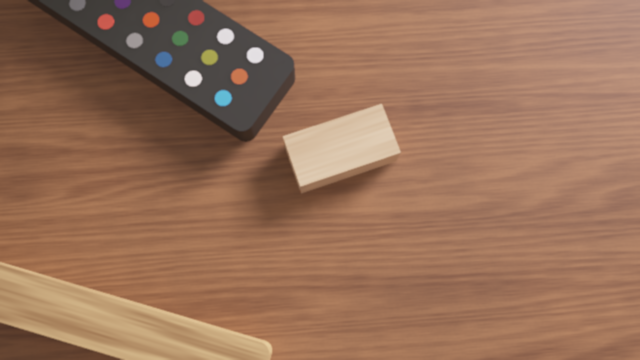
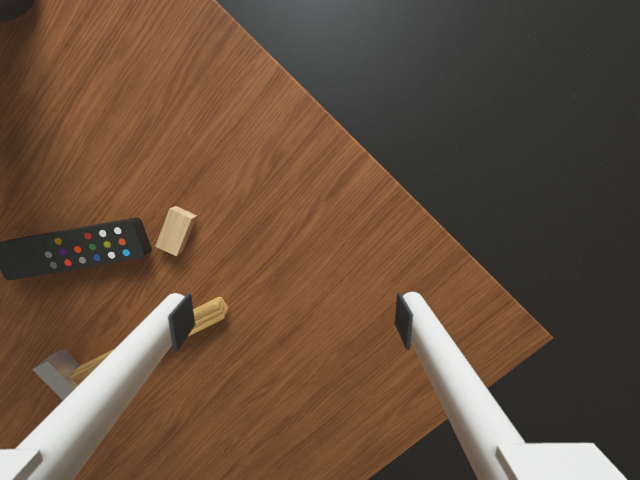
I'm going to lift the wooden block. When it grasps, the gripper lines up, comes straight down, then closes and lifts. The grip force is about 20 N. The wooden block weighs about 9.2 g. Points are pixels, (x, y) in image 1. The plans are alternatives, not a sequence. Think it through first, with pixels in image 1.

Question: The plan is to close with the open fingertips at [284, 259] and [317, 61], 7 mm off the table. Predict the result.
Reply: Way in: clear.
The fingers overlap it by 8 mm from their tips.
Width at the pads: 29 mm
Once gripped, the pads press on it about 10° from head-on.
Weight: about 9.2 g
Center of mass: [340, 149], 17 mm horizontally from the middle of where it's gripped
The pads can hold that.
Answer: It's held firmly, and lifts cleanly.

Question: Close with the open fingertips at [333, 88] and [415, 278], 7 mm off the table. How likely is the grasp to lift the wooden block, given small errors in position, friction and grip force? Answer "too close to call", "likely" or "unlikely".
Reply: Way in: clear.
The fingers overlap it by 7 mm from their tips.
Width at the pads: 23 mm
Once gripped, the pads press on it head-on.
Weight: about 9.2 g
Center of mass: [340, 149], 8 mm horizontally from the middle of where it's gripped
The pads can hold that.
Answer: likely

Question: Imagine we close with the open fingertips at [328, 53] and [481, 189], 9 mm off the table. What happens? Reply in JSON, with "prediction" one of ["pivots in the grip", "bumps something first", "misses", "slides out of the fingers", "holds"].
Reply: Way in: clear.
The fingers overlap it by 5 mm from their tips.
They meet a corner or a slope.
That's too steep for friction to hold.
Answer: {"prediction": "slides out of the fingers"}

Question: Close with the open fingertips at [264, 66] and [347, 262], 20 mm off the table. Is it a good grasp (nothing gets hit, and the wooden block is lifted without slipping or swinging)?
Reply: Way in: clear.
Between the pads: nothing. They close 5 mm short of it.
Answer: No.

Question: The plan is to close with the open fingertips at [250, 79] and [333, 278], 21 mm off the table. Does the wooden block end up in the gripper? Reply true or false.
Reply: Way in: clear.
Between the pads: nothing. They close 6 mm short of it.
Answer: false

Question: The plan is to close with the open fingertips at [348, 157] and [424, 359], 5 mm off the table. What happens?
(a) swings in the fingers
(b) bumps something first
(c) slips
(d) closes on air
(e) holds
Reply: Way in: a finger hits the wooden block at [347, 150].
Answer: b
